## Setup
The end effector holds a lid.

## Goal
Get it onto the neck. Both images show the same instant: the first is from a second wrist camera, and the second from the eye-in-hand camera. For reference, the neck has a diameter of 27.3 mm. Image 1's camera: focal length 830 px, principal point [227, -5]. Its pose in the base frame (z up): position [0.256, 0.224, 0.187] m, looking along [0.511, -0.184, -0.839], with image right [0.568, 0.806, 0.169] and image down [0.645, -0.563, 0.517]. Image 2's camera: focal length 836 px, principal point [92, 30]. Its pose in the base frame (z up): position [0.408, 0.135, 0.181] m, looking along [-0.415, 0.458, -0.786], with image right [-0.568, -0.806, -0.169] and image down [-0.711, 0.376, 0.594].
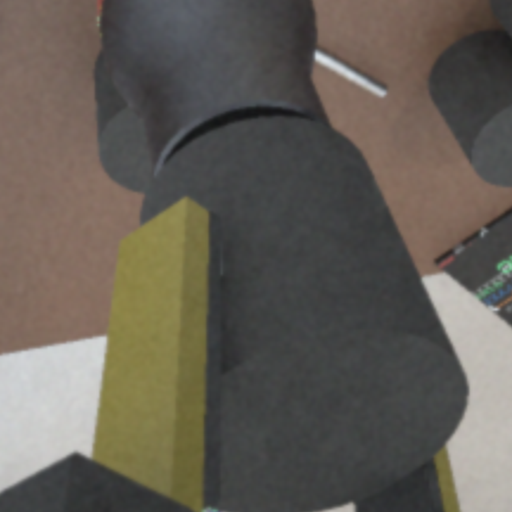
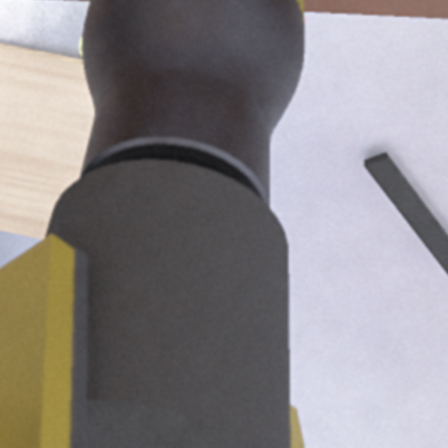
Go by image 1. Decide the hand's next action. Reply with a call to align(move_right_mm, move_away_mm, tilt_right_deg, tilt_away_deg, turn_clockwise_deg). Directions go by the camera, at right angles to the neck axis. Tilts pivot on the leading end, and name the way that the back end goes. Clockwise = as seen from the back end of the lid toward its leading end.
align(0.0, 0.0, 0, 0, 0)
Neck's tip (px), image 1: [249, 178]
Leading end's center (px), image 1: [257, 208]
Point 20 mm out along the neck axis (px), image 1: [280, 293]
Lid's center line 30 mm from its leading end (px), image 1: [316, 414]
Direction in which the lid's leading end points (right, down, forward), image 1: [-0.18, -0.51, 0.84]
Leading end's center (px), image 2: [166, 243]
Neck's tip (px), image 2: [170, 210]
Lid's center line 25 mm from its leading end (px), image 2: [142, 421]
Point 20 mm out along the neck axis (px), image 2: [155, 336]
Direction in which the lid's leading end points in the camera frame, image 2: [0.18, -0.60, 0.78]
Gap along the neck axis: 5.8 mm
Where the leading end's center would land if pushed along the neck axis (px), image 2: [170, 210]
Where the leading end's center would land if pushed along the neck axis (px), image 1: [249, 178]
